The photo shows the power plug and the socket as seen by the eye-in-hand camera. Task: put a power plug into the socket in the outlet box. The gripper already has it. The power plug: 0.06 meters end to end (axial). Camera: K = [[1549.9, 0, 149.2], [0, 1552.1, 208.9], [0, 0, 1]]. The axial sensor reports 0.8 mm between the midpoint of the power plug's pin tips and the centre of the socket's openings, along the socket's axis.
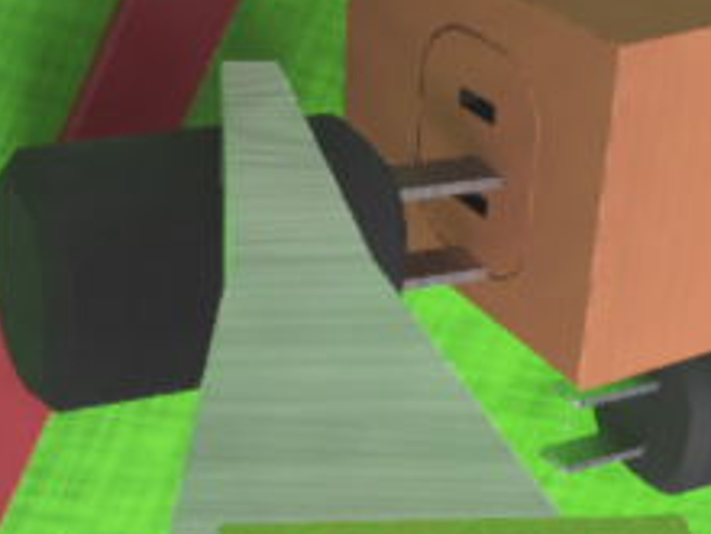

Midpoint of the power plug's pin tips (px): (482, 216)
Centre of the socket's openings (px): (473, 152)
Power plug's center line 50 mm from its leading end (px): (100, 270)
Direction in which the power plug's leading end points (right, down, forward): [0.94, -0.12, 0.32]
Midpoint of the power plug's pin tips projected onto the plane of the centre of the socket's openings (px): (488, 215)
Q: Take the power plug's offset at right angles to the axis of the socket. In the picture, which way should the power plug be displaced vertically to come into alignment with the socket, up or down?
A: Up
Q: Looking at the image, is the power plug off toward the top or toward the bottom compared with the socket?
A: It's off toward the bottom of the image.
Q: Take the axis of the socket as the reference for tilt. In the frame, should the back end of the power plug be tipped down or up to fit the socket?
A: down
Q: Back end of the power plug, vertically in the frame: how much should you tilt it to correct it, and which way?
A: 5.4°, down
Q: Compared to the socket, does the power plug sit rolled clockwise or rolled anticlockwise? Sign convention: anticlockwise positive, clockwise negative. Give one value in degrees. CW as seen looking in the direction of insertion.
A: -1.7
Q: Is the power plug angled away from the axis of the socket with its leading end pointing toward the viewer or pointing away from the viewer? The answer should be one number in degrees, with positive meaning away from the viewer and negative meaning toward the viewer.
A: -2.3
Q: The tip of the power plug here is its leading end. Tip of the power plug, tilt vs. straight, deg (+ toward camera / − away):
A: 2.3°
